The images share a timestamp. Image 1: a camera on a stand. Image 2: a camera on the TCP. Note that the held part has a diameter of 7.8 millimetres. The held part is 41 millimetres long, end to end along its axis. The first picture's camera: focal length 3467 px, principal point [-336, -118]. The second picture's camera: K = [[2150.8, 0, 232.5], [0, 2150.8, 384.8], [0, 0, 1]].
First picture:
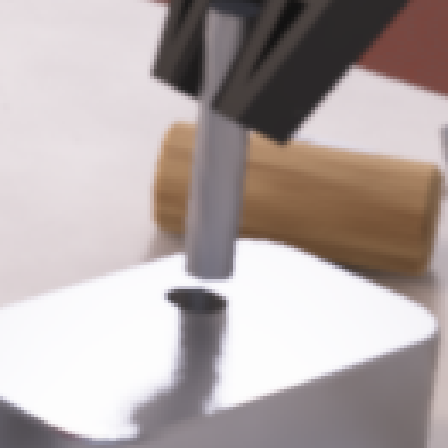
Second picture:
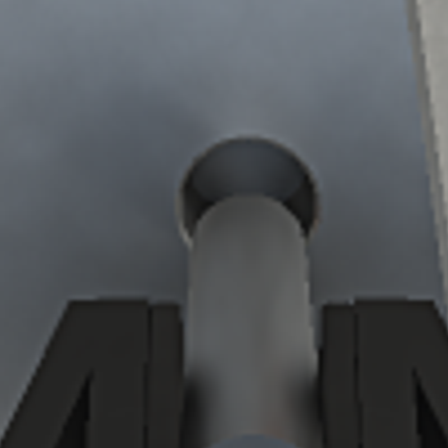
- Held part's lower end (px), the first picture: [208, 272]
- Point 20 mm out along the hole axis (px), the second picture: [250, 304]
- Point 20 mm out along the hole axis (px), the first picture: [209, 172]
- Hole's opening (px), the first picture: [196, 299]
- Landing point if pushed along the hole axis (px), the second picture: [247, 230]
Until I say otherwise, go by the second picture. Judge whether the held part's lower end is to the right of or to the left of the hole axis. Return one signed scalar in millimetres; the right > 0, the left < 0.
-0.1
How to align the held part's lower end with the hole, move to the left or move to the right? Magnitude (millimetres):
Right, 0.1 mm
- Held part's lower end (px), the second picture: [248, 248]
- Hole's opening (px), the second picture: [248, 207]
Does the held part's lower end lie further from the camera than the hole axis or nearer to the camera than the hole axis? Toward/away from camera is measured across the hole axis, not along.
Further
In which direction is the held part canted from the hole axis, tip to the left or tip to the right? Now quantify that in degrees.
0°
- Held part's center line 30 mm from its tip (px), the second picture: [251, 418]
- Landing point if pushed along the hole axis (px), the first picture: [205, 297]
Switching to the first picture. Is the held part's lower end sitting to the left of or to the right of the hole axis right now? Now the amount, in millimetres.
Right, 1.3 mm
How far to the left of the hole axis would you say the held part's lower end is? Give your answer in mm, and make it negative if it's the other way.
-1.3
